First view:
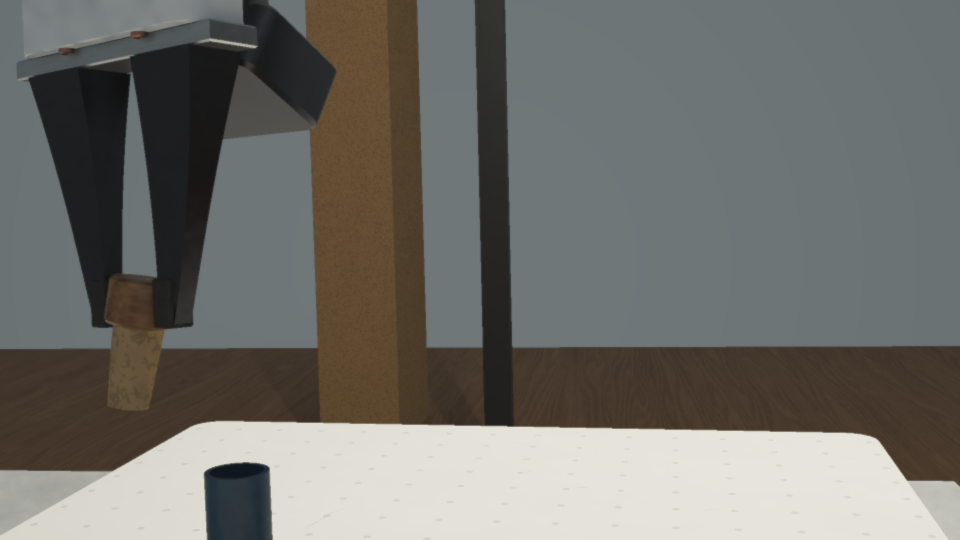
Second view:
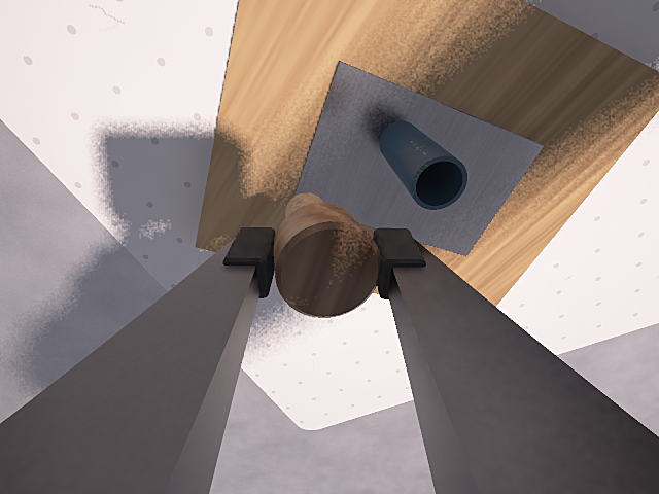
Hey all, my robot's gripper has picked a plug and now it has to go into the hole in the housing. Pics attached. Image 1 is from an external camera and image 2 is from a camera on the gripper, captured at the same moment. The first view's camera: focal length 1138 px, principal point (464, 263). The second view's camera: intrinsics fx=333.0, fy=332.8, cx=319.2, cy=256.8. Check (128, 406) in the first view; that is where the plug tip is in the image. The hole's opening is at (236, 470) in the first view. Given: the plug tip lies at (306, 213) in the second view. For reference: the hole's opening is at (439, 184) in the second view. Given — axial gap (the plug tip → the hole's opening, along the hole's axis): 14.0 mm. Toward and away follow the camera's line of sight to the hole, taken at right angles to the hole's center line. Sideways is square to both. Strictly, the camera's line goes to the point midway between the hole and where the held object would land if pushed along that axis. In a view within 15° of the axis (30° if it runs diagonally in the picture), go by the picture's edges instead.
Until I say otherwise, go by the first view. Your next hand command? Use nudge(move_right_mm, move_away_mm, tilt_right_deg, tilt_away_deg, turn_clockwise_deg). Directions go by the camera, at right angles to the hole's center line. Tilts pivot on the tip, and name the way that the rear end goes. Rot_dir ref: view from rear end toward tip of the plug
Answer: nudge(29.3, -31.8, -10, 0, 0)
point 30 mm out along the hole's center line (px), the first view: (232, 364)
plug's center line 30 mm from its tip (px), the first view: (141, 306)
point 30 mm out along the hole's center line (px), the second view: (481, 228)
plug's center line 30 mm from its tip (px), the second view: (323, 256)
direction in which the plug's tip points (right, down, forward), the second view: [-0.15, -0.42, 0.90]
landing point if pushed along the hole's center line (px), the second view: (305, 194)
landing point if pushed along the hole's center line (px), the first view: (130, 452)
